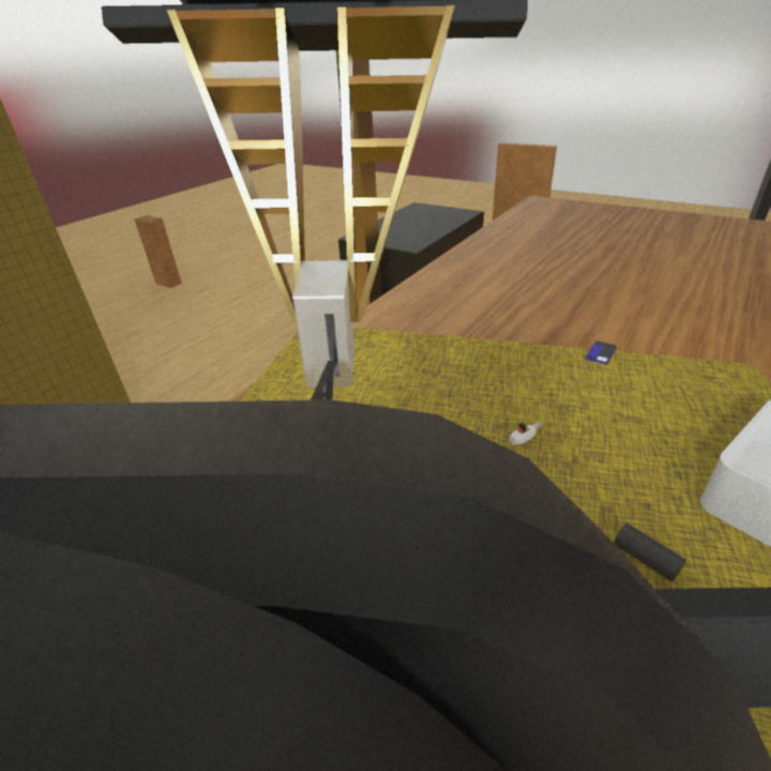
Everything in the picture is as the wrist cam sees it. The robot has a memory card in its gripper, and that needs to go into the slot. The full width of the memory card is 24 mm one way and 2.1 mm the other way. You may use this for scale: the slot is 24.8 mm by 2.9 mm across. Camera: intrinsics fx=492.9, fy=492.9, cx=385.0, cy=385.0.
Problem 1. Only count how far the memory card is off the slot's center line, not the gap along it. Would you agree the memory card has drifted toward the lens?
No

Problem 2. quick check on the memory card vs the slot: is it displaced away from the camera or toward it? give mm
away from the camera, 9.2 mm

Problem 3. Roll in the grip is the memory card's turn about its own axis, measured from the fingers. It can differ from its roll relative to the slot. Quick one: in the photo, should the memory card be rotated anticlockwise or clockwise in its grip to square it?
It should be rotated anticlockwise in its grip.

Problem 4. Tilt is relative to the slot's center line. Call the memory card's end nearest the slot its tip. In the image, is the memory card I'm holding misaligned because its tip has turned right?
No

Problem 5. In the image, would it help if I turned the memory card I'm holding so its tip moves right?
Yes

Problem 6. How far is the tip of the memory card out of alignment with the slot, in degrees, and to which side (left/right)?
3 degrees, left

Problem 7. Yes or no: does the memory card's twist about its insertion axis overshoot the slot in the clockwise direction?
Yes

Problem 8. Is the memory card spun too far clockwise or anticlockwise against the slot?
clockwise

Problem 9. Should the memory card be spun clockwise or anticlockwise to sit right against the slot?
anticlockwise

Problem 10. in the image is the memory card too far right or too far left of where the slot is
too far left

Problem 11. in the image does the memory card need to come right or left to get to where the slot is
right
